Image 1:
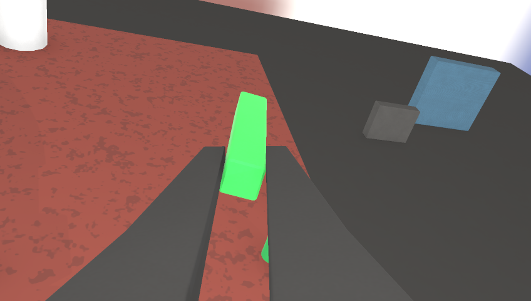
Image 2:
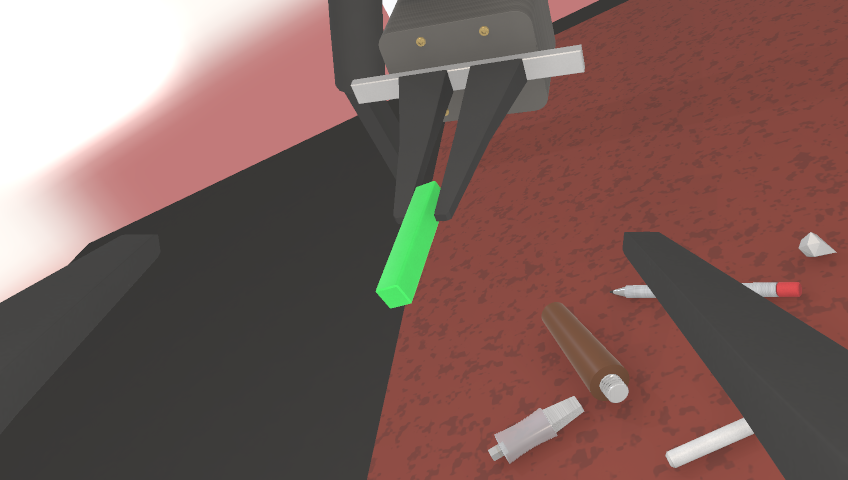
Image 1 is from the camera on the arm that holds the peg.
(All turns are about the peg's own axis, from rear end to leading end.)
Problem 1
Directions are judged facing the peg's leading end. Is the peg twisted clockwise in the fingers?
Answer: no
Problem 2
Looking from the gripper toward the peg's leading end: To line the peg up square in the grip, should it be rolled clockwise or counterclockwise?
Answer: counterclockwise
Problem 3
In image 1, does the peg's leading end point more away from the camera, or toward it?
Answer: away
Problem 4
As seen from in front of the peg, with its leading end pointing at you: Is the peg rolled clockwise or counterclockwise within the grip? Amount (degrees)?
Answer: counterclockwise, 16°
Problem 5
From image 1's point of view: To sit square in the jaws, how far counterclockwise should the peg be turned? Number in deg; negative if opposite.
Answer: 16
